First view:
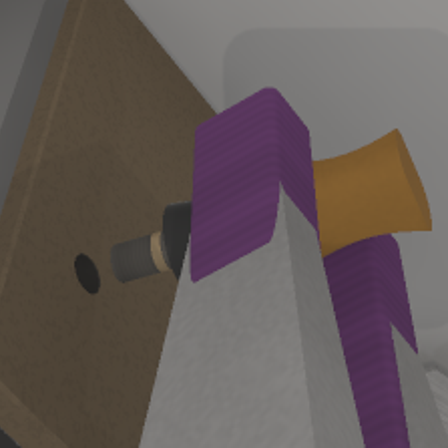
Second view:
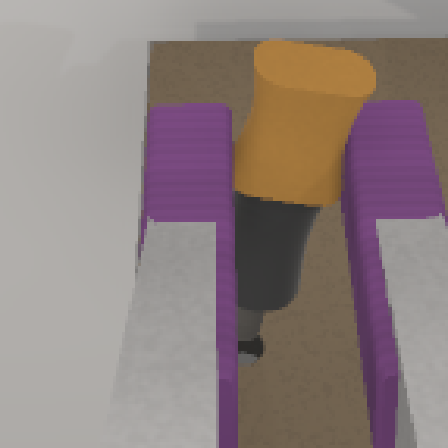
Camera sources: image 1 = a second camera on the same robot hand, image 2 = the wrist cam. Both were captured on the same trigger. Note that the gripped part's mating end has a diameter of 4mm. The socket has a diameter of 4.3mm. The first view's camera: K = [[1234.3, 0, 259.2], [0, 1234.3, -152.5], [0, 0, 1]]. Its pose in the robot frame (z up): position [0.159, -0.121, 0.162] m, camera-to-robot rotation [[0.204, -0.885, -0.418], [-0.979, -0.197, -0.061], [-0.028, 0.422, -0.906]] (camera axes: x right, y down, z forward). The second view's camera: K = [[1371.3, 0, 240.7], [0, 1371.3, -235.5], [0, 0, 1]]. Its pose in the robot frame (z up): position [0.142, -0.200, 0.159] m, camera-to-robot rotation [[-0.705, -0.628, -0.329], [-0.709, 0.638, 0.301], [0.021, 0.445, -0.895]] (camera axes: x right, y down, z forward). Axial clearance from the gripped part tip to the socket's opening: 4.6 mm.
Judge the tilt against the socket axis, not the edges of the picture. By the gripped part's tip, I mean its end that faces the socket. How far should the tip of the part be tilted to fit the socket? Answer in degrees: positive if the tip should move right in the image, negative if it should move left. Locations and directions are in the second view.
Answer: +12°

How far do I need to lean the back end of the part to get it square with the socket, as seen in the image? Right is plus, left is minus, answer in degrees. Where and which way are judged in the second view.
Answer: -12°

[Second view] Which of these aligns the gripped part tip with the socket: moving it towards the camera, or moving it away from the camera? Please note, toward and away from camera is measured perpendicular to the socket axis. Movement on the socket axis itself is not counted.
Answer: Away
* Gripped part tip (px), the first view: [118, 263]
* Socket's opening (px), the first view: [87, 273]
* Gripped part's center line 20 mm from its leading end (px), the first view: [292, 214]
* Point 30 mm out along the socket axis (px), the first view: [320, 156]
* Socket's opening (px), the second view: [242, 347]
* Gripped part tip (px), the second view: [240, 326]
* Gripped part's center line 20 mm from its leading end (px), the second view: [283, 177]
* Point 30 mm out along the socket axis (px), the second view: [242, 119]
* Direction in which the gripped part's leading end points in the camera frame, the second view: [-0.20, 0.88, 0.44]
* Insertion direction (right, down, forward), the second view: [0.00, 0.90, 0.45]
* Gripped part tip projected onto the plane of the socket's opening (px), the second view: [240, 358]
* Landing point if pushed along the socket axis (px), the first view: [84, 281]

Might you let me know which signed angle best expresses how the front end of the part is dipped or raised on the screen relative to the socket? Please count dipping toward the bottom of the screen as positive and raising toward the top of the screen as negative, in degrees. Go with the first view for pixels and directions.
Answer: -10°

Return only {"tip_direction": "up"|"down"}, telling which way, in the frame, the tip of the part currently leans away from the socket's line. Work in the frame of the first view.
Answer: {"tip_direction": "up"}

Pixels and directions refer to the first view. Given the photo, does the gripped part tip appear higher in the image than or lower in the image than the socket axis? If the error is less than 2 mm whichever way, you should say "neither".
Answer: neither
